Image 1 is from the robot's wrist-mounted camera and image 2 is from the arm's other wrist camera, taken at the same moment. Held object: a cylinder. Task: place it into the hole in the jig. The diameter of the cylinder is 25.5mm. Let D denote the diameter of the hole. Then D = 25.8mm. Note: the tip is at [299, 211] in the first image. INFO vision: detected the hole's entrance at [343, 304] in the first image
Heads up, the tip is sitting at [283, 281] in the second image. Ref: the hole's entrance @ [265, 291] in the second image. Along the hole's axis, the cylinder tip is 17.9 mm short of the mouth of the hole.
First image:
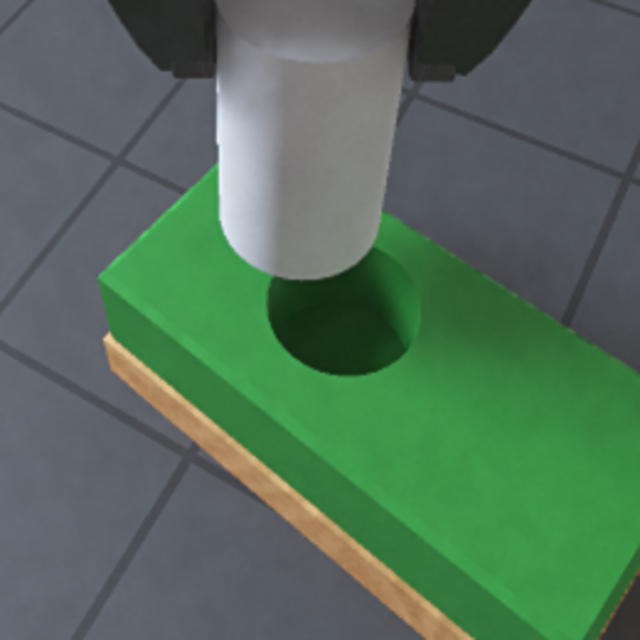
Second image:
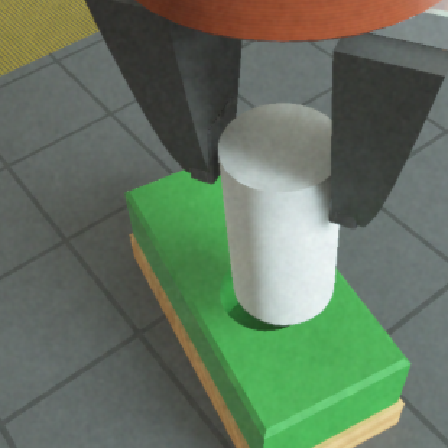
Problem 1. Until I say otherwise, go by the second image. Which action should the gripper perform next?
Move the cylinder 4.7 mm left and 8.7 mm away from the camera. Then guide it straight in.
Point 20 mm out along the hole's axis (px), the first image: [348, 239]
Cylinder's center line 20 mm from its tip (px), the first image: [304, 132]
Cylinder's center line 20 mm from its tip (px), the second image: [282, 232]
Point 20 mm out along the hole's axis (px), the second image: [265, 248]
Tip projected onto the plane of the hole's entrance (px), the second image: [281, 318]
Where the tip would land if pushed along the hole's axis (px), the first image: [298, 270]
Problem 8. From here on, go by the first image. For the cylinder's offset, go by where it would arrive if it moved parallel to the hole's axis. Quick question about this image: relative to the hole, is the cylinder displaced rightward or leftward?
It's displaced leftward.
